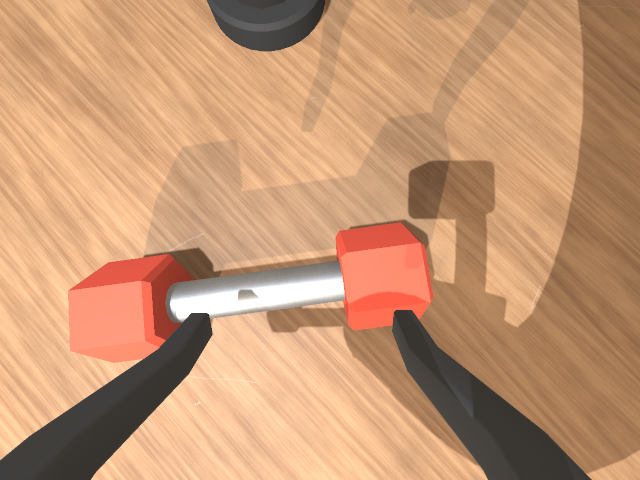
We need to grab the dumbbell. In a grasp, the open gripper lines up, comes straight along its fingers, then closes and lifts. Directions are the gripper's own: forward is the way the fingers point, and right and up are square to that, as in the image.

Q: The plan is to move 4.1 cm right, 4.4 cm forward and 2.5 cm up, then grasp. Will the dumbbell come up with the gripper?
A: No

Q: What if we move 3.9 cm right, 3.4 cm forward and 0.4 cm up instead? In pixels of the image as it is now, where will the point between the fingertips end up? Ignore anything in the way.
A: (376, 276)

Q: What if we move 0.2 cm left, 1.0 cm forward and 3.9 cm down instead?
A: (303, 373)

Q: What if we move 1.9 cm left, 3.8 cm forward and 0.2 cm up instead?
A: (273, 279)

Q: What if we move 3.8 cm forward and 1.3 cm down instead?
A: (307, 301)

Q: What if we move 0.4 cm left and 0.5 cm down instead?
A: (293, 332)

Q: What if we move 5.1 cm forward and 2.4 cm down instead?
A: (309, 305)
